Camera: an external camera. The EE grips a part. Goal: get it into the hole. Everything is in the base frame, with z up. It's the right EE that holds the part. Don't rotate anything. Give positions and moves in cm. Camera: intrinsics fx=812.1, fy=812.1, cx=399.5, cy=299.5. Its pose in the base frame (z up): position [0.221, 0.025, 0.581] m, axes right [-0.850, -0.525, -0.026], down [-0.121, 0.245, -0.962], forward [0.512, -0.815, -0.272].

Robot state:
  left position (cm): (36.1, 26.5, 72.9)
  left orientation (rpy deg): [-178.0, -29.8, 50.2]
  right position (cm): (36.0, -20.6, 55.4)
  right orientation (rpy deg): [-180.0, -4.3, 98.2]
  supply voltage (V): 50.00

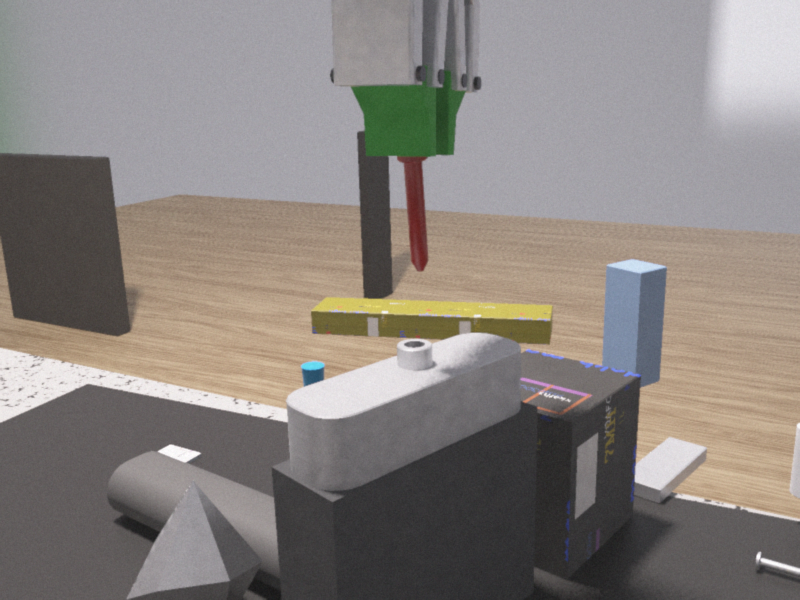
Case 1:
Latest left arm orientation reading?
[-178.0, -29.8, 50.2]

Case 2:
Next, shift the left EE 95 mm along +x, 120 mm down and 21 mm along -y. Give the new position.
(45.6, 24.4, 60.9)
